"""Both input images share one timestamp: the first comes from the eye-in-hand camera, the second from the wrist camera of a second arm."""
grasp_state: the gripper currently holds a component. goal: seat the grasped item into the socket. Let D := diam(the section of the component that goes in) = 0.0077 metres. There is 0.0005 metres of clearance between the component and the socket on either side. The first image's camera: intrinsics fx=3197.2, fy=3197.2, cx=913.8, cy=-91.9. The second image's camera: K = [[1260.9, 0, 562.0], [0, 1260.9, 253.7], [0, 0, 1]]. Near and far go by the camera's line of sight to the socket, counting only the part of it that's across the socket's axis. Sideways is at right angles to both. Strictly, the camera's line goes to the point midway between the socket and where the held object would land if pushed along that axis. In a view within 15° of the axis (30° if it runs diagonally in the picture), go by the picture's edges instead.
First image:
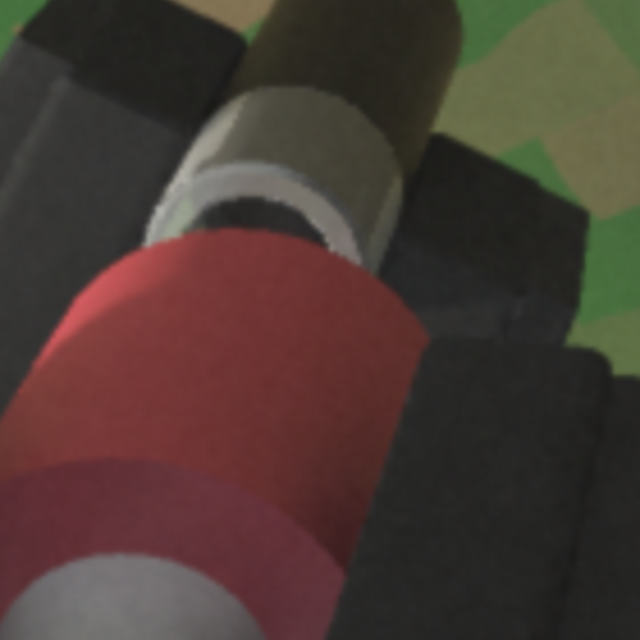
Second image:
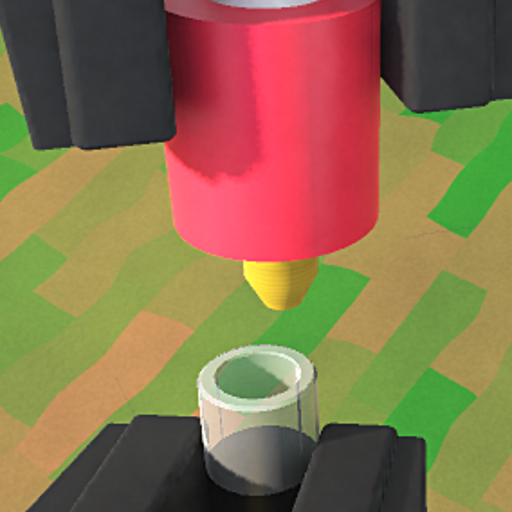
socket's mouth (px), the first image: (255, 269)
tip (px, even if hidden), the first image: (288, 323)
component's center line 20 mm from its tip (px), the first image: (206, 513)
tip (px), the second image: (283, 300)
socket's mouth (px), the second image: (257, 374)
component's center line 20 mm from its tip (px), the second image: (273, 127)
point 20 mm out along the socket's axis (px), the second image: (246, 209)
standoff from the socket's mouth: 8.1 mm
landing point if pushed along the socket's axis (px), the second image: (286, 363)
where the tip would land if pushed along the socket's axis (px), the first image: (317, 257)

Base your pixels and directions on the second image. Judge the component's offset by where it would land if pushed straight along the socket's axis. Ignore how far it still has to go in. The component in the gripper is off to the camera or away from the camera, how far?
Away from the camera, 1.7 mm.

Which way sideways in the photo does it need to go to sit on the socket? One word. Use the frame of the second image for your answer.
left

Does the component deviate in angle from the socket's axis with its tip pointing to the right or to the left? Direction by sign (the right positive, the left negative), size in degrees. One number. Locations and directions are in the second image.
0

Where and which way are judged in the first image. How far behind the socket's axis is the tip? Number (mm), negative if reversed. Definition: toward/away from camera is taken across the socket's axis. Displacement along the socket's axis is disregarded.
-2.2
